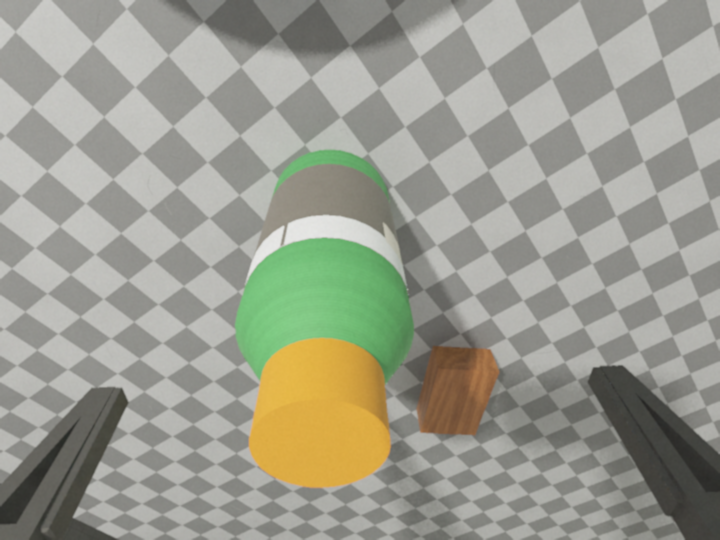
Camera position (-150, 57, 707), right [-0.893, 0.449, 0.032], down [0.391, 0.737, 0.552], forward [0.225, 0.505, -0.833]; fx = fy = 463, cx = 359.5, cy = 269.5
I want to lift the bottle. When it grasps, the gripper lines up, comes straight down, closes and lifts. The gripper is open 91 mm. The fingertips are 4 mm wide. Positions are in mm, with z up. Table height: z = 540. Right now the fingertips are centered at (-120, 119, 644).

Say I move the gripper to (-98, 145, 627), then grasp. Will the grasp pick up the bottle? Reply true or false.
false

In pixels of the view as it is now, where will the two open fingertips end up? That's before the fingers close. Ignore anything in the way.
(155, 434) and (497, 419)

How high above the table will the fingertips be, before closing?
87 mm
